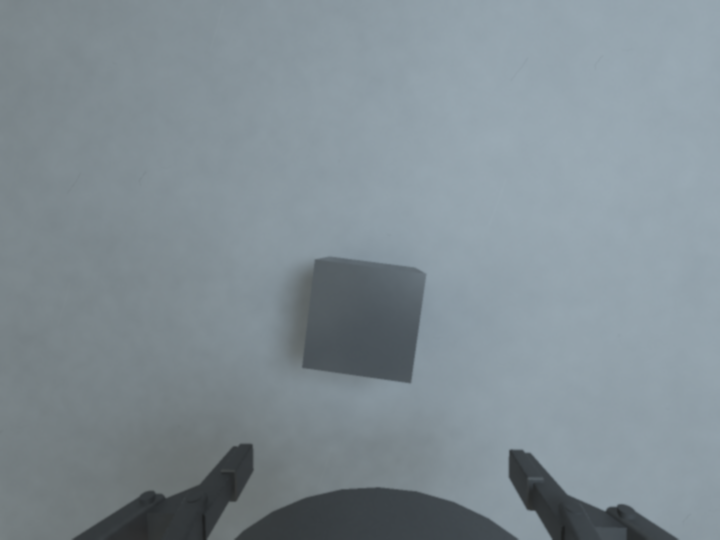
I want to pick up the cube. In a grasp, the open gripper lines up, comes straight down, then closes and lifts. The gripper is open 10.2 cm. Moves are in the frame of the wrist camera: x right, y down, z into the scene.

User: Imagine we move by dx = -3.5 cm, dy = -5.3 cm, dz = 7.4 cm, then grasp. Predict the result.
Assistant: A finger hits the cube on the way in.

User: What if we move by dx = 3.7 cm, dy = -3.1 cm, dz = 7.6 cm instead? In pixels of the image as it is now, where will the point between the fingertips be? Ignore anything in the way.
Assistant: (433, 344)

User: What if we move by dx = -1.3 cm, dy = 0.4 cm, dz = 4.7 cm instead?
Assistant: (349, 422)
